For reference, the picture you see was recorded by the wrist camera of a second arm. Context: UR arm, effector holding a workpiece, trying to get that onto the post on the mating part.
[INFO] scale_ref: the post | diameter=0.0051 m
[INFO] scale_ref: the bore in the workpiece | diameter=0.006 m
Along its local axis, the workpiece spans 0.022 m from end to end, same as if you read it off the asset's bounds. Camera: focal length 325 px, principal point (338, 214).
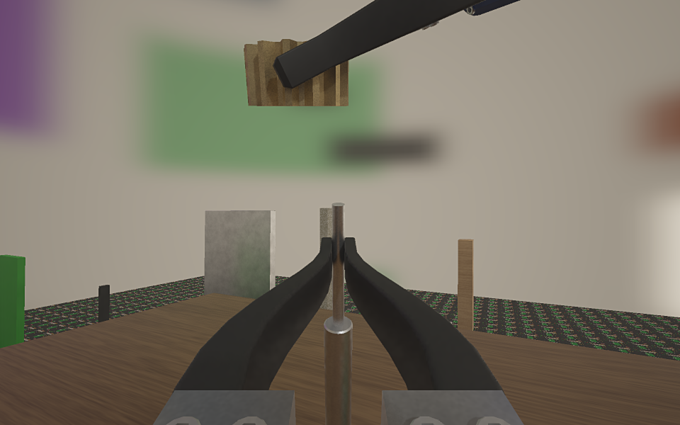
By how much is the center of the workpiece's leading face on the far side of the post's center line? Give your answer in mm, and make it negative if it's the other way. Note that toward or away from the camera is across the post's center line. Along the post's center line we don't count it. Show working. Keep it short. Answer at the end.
Leading end at (299, 106), post at (338, 204)
Gap along the axis ≈ 36.2 mm
Pushed straight on, it lands at (301, 188)
Its miss has a component of 16.6 px away from the camera
Scale that way ≈ 0.61 px/mm
Offset = 16.6 / 0.61 = 27.2 mm
=> 27.2
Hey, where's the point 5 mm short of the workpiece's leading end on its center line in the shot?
(298, 93)
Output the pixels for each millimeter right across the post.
2.6
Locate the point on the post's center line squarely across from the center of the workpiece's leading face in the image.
(338, 105)
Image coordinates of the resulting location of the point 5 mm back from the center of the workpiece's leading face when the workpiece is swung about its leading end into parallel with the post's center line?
(298, 93)
